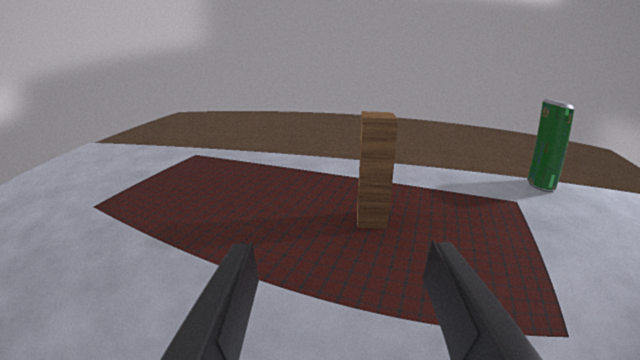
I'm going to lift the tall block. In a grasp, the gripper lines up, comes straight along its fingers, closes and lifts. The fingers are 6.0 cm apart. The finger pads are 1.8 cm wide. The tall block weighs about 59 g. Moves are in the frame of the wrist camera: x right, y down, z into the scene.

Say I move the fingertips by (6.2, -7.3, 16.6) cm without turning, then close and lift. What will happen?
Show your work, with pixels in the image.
Open fingertips: (363, 132) and (424, 133)
Their height above the table: 9.0 cm
Way in: a finger hits the tall block at (367, 128).
Answer: A finger hits the tall block on the way in.
